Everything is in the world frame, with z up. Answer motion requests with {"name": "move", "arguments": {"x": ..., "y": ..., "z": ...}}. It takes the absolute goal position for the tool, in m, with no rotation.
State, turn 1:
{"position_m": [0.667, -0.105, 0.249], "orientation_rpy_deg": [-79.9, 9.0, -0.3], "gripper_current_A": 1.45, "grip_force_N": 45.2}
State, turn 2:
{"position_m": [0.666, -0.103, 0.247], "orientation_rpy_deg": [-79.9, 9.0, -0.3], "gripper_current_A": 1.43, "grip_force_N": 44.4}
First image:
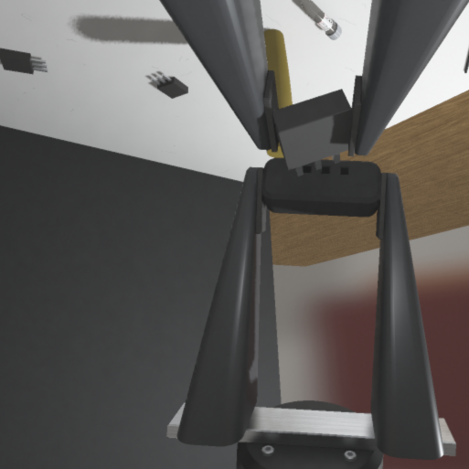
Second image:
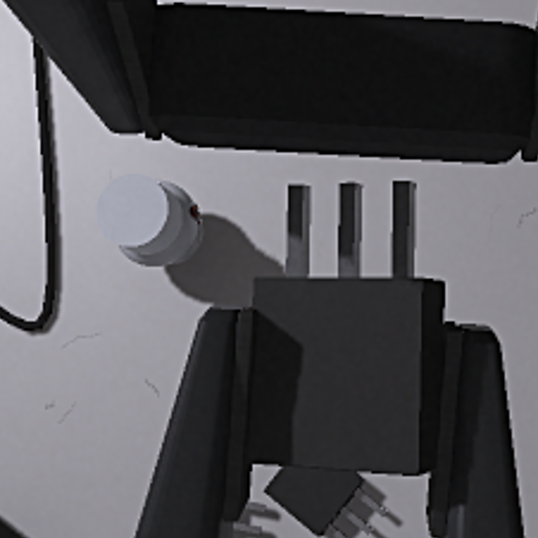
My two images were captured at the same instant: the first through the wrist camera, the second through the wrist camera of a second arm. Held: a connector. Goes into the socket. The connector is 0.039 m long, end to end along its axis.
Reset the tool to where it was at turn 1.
{"name": "move", "arguments": {"x": 0.667, "y": -0.105, "z": 0.249}}
